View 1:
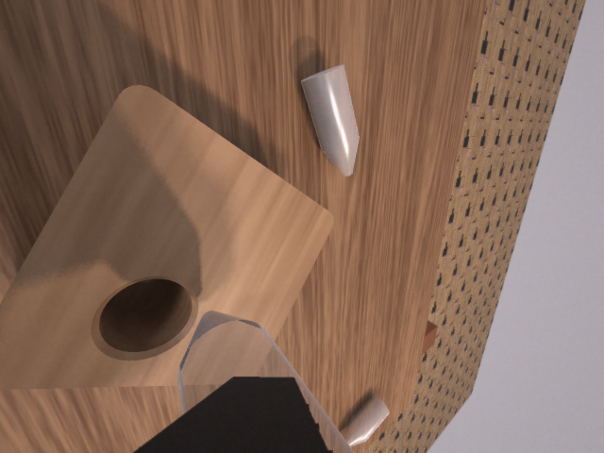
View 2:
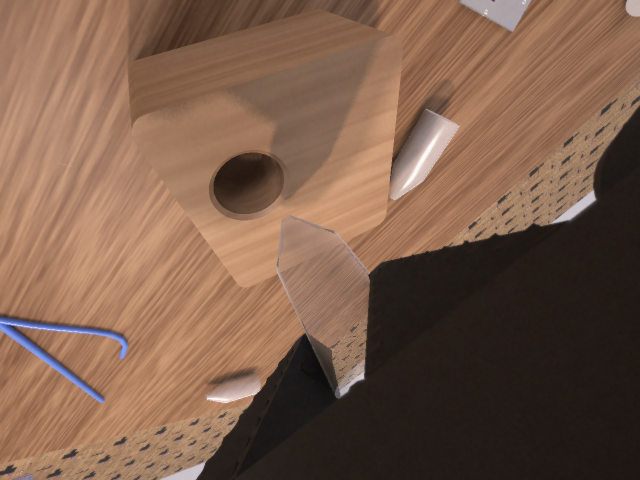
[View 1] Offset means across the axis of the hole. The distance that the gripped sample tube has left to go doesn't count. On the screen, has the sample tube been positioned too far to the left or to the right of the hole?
It has been positioned too far to the right.
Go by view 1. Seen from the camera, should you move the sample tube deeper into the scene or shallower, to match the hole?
Shallower
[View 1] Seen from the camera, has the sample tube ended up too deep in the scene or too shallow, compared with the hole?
Too deep
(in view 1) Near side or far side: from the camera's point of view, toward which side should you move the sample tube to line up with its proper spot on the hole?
Near side
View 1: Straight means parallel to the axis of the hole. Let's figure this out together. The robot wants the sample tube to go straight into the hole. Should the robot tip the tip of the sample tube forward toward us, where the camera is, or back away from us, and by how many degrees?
Forward toward us, 4 degrees.
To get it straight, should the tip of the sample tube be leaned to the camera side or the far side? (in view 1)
Lean it 4° to the camera side.
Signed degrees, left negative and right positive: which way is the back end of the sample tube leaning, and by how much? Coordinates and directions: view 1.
-4°
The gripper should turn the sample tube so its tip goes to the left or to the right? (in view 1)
So the tip goes to the left.
